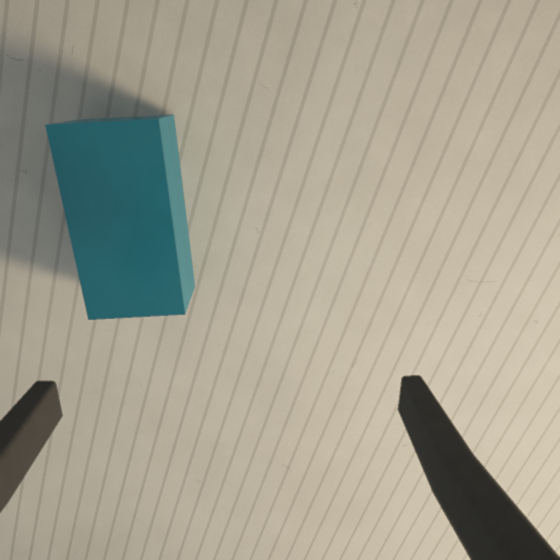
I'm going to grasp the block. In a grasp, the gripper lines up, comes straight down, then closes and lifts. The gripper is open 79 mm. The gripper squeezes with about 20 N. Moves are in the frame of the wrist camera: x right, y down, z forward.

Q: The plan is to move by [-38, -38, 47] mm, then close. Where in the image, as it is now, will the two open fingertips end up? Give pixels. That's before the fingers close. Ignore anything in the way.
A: [11, 249] and [251, 247]

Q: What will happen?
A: It's held firmly, and lifts cleanly.

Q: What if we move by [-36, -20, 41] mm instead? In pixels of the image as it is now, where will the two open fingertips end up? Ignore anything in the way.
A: [4, 302] and [254, 300]

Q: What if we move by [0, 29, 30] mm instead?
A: [107, 473] and [373, 468]

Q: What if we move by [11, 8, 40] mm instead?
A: [155, 391] and [403, 387]
